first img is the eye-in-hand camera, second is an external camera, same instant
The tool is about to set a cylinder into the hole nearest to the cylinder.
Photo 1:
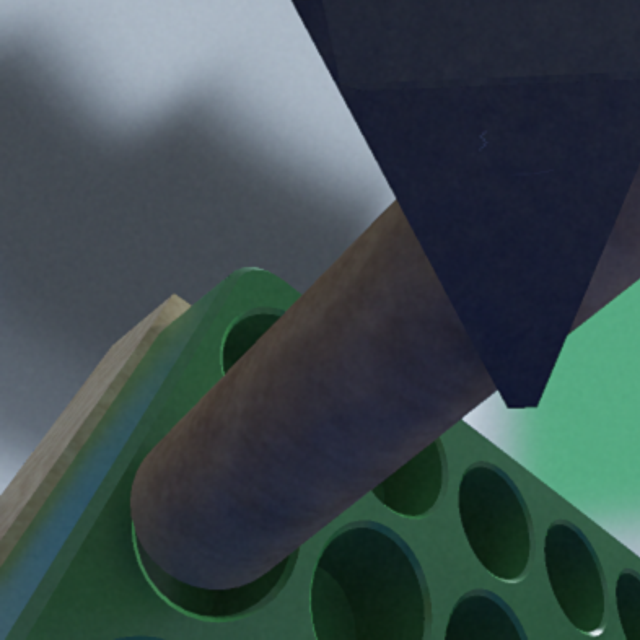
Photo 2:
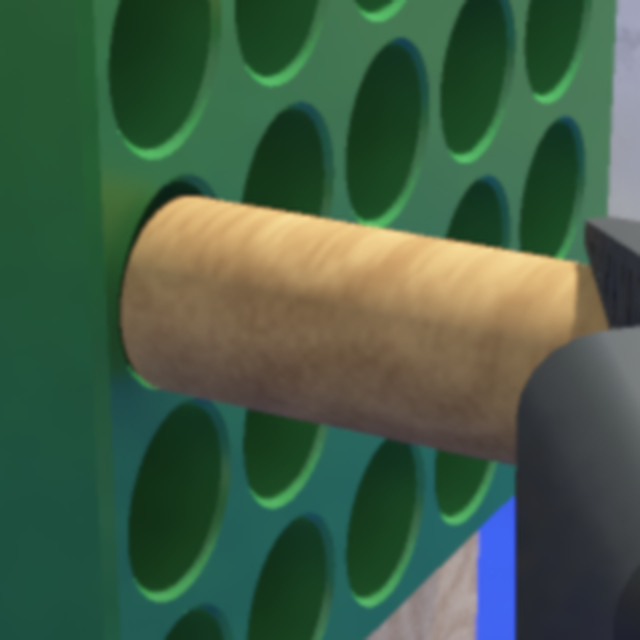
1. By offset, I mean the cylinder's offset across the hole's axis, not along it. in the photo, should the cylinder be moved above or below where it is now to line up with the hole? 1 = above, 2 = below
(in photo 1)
2
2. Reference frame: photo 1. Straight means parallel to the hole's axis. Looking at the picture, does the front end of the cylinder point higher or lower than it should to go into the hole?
lower
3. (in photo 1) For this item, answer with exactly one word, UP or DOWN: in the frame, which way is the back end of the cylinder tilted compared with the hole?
UP
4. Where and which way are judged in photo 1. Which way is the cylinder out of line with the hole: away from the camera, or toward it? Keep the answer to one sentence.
It is out of line toward the camera.
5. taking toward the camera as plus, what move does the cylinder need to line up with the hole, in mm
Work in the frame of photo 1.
-2.2 mm
